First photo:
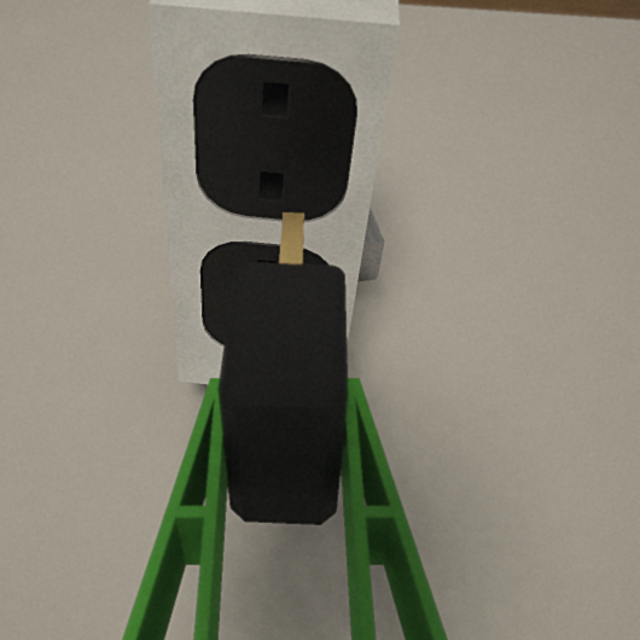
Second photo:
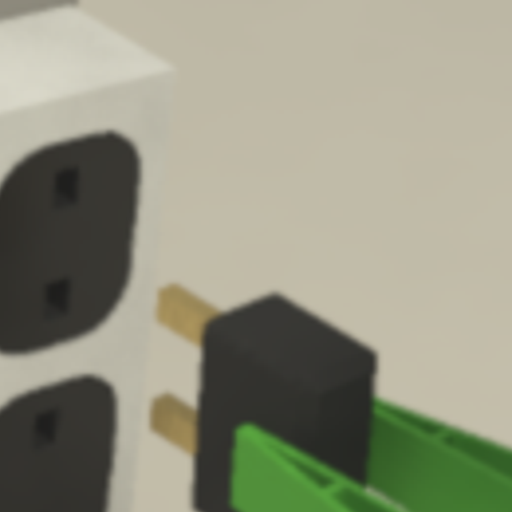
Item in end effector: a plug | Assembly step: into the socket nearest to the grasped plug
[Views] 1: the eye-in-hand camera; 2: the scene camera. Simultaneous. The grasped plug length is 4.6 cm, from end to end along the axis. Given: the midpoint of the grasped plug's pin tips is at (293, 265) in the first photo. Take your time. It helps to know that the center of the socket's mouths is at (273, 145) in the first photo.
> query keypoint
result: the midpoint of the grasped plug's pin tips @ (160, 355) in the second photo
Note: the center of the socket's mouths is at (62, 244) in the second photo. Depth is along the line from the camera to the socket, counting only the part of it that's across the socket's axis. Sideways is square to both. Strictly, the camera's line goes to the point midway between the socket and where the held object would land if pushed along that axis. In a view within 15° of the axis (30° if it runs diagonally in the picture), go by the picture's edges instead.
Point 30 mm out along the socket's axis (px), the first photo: (255, 242)
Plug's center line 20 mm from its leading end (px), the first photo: (289, 342)
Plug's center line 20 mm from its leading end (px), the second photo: (237, 403)
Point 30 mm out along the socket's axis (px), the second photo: (170, 317)
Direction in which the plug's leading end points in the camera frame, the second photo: [-0.72, -0.41, 0.56]
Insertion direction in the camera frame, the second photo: [-0.69, -0.43, 0.59]
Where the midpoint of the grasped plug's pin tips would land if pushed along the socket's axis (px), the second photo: (86, 305)
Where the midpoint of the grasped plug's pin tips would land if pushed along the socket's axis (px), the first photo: (300, 200)
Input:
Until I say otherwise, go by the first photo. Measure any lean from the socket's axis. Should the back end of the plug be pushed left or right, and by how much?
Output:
Left, 3°
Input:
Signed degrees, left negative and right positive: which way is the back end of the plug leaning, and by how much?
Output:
+3°
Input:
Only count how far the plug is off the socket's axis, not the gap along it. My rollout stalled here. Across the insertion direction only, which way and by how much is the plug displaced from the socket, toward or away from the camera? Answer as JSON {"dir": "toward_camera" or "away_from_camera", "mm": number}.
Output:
{"dir": "away_from_camera", "mm": 13.4}
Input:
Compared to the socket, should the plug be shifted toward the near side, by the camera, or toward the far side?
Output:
Toward the near side, 13.4 mm.
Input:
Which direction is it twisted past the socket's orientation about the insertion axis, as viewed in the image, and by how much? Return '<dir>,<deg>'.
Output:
counterclockwise,3
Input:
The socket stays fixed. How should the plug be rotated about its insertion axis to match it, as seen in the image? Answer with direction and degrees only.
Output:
clockwise 3 degrees
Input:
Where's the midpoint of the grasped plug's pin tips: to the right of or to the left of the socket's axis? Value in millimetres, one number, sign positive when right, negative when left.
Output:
7.6
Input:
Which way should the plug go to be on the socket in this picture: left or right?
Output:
left
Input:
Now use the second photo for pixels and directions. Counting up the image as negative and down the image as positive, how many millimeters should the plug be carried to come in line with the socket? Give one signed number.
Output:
-6.5 mm
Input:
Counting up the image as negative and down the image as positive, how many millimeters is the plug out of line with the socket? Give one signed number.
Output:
+6.5 mm
